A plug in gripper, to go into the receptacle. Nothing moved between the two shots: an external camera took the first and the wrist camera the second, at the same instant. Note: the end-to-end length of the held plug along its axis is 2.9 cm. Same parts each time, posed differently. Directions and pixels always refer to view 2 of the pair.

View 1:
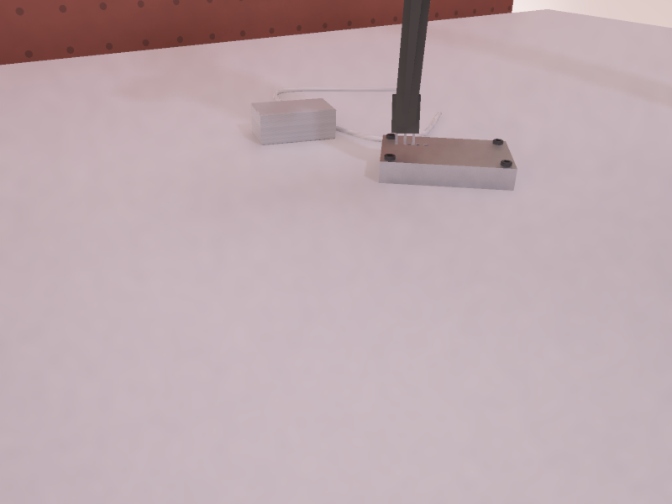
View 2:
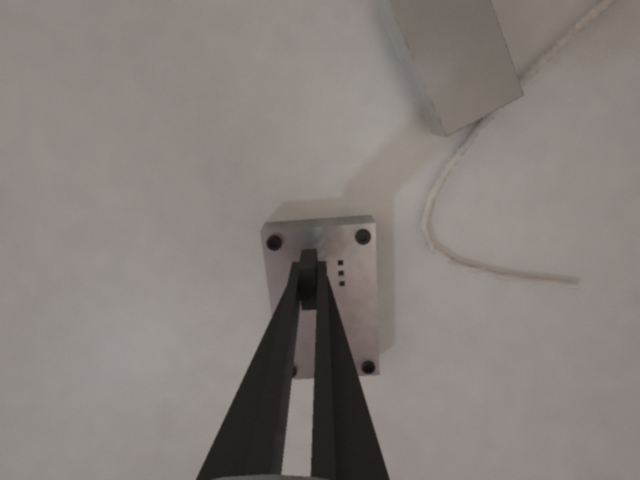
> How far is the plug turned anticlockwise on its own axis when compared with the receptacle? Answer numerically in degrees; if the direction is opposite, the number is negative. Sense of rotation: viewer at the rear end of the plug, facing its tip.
0
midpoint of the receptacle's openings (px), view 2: (341, 273)
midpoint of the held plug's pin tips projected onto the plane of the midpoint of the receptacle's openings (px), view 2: (312, 258)
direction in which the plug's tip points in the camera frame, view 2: [0.02, -0.30, 0.95]

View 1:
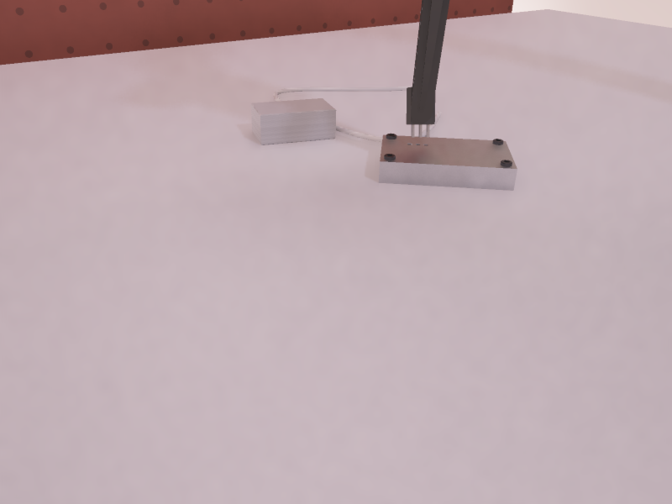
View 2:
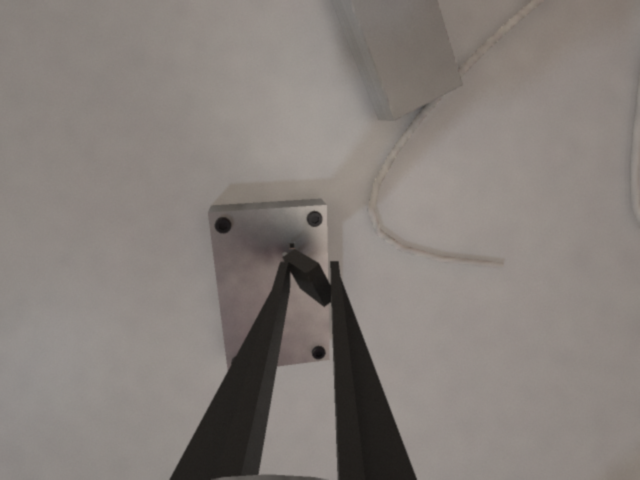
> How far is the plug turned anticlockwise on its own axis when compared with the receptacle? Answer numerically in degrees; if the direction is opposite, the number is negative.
25
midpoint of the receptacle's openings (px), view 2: (292, 257)
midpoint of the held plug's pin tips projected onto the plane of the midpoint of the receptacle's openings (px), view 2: (288, 259)
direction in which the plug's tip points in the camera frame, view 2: [-0.46, -0.23, 0.86]
